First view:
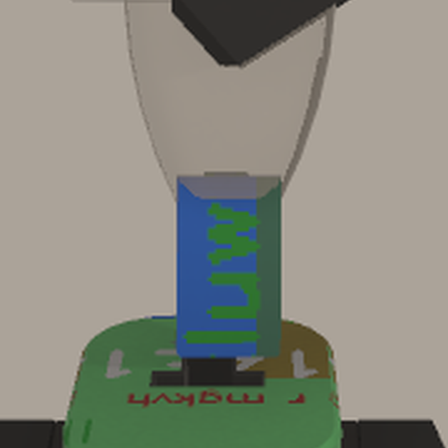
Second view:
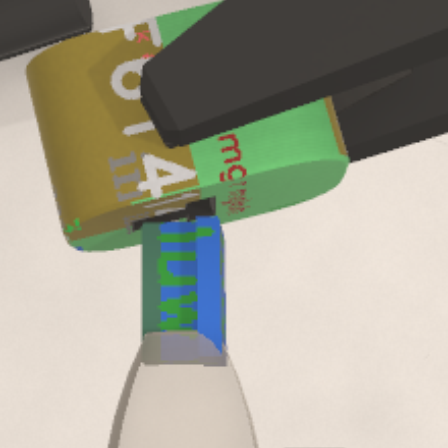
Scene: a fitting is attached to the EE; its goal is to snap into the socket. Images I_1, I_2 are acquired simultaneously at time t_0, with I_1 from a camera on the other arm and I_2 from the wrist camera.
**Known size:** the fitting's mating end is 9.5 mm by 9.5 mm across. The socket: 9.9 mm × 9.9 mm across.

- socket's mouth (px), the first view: (209, 364)
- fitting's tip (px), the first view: (226, 349)
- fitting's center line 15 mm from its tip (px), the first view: (227, 189)
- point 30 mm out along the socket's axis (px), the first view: (207, 54)
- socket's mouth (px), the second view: (174, 216)
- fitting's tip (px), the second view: (182, 225)
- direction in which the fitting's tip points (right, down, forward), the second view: [-0.01, -0.96, 0.28]
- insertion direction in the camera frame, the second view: [-0.24, -0.93, 0.27]
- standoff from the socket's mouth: 0.0017 m
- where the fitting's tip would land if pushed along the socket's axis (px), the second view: (179, 211)
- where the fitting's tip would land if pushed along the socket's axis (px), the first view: (226, 367)

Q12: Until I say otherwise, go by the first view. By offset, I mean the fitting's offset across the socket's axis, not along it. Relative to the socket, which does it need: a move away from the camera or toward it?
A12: away

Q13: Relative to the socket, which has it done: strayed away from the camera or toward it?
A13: toward

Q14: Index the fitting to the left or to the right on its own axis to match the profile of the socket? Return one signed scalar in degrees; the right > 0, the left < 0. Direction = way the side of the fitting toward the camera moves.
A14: -4

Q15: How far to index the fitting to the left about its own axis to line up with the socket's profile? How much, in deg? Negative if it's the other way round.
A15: 4

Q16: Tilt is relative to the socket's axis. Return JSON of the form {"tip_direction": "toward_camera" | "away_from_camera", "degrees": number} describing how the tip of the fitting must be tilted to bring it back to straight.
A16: {"tip_direction": "away_from_camera", "degrees": 14}

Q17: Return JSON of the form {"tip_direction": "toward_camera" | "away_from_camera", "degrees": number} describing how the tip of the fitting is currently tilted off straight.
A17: {"tip_direction": "toward_camera", "degrees": 14}
